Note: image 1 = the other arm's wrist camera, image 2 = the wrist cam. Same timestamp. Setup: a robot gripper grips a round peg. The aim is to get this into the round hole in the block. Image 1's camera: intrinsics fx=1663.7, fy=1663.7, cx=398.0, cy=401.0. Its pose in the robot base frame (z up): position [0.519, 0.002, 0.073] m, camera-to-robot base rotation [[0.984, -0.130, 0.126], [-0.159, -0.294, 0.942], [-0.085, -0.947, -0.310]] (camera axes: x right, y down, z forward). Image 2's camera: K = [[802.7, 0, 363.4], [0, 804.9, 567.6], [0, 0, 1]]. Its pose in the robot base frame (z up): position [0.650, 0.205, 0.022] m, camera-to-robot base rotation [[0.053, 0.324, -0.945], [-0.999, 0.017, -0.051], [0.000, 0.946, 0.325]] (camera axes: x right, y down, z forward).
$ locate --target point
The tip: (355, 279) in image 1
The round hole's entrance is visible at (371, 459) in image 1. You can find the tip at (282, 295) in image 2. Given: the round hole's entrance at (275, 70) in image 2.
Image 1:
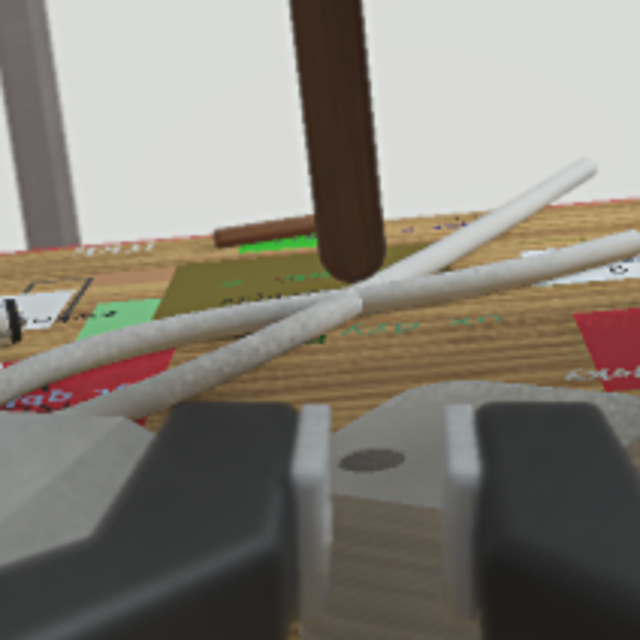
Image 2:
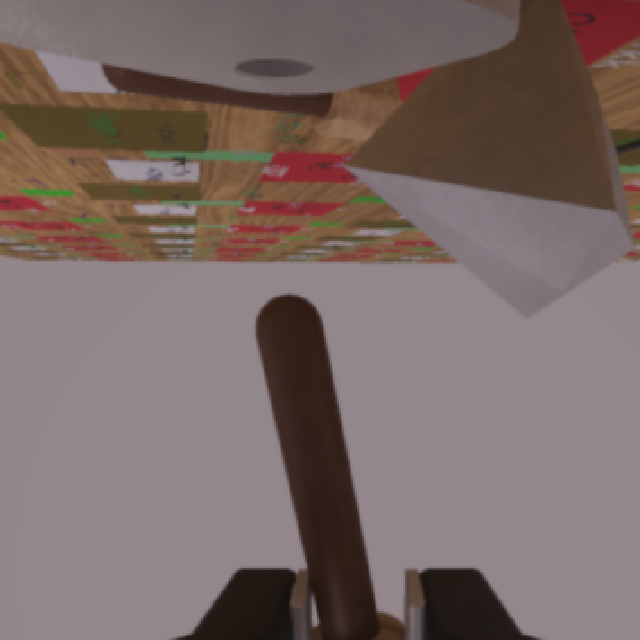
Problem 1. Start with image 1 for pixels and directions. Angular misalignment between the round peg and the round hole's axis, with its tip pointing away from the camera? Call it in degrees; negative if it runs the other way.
+10
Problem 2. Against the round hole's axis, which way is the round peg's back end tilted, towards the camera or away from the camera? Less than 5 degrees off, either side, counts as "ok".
towards
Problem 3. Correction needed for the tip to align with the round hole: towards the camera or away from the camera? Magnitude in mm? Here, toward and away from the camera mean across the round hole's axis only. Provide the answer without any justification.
0.0 mm
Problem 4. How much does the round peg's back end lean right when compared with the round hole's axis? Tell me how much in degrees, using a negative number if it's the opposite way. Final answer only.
-1
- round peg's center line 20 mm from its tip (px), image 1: (339, 132)
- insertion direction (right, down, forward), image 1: [0.09, 0.95, 0.31]
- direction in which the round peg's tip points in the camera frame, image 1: [0.08, 0.87, 0.48]
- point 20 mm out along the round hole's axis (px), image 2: (281, 255)
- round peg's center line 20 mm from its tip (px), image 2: (314, 449)
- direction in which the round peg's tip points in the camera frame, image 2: [-0.18, -0.92, -0.36]
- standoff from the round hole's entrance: 24.7 mm
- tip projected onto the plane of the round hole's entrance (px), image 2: (275, 70)
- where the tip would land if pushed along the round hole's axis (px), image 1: (372, 459)
